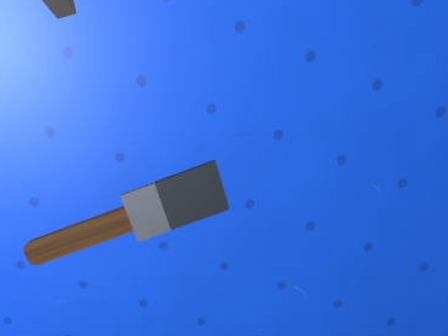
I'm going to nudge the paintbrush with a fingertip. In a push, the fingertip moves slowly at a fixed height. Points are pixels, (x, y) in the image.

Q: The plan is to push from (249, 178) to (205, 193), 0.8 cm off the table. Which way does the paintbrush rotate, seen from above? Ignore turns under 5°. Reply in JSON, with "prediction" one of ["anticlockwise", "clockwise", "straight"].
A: {"prediction": "straight"}
